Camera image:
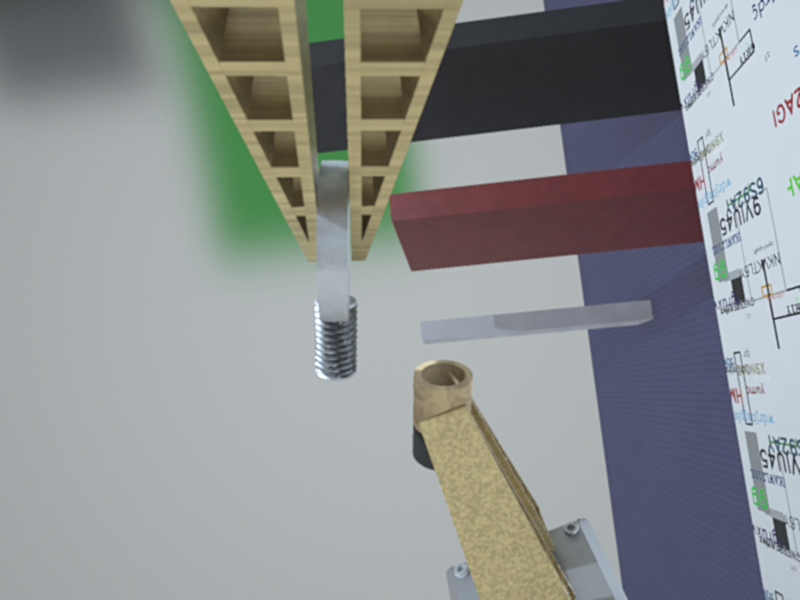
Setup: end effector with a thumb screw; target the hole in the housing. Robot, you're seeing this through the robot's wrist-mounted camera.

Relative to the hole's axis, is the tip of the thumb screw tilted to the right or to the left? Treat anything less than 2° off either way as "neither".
neither

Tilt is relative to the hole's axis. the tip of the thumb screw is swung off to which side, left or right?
left

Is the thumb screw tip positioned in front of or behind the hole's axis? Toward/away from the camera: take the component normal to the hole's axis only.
In front

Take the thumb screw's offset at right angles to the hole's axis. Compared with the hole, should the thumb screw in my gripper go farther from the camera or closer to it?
It should go farther from the camera.

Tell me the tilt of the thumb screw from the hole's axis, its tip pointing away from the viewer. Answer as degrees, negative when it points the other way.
-2

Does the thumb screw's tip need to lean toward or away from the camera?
It needs to lean away from the camera.

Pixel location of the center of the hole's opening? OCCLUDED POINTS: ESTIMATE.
(443, 374)

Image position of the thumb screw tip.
(336, 371)

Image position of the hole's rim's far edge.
(441, 363)

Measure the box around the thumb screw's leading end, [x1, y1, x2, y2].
[316, 362, 356, 381]

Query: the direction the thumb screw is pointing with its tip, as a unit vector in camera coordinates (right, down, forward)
[-0.03, 0.93, 0.37]

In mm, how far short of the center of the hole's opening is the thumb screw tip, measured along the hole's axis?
2 mm

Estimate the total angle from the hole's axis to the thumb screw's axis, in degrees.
2
